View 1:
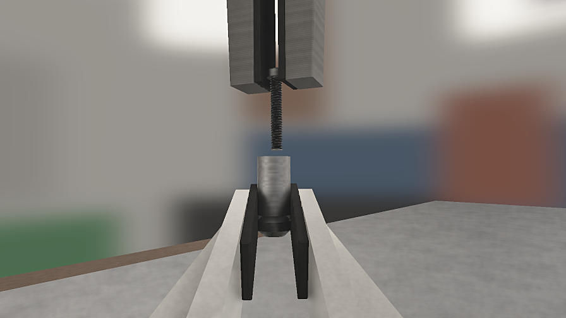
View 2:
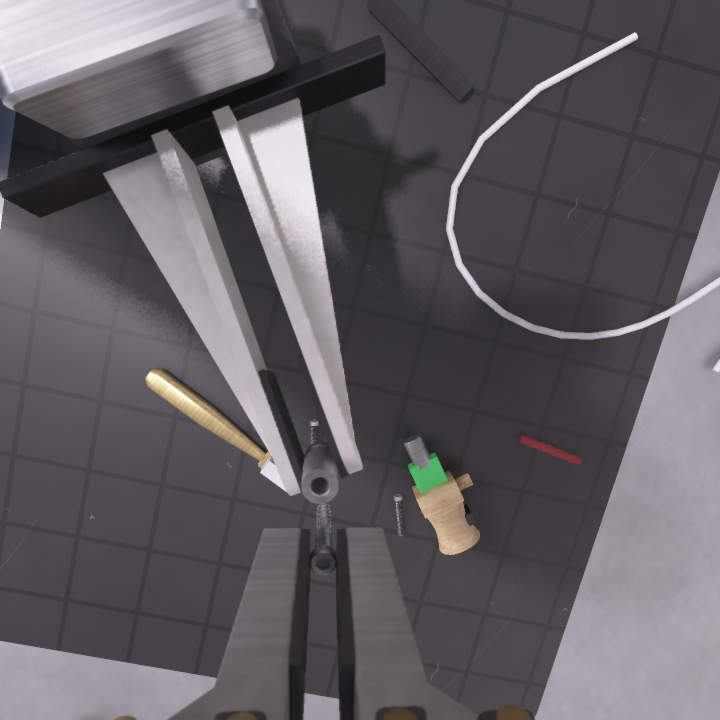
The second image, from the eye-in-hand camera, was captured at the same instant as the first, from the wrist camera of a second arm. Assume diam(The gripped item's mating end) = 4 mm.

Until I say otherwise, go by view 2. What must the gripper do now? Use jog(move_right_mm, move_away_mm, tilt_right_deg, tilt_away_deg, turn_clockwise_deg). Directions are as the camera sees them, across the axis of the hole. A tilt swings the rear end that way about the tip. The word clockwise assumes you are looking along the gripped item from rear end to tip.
jog(-1.2, -5.7, 0, 0, 0)
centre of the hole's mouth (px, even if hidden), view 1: (273, 156)
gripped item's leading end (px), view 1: (276, 150)
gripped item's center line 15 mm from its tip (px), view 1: (276, 104)
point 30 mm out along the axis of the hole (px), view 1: (272, 60)
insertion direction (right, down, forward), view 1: [0.01, 1.00, -0.04]
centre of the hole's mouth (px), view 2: (319, 486)
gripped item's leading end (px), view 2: (323, 509)
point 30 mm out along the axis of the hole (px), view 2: (318, 543)
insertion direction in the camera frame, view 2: [-0.06, -0.20, 0.98]
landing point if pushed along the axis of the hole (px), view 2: (323, 505)
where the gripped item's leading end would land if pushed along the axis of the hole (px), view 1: (276, 157)
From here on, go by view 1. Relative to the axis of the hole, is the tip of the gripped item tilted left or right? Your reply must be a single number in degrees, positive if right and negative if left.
0
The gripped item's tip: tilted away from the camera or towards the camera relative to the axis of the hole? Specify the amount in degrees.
0 degrees
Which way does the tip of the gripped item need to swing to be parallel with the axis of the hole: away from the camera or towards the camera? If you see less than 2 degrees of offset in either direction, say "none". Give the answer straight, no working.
none
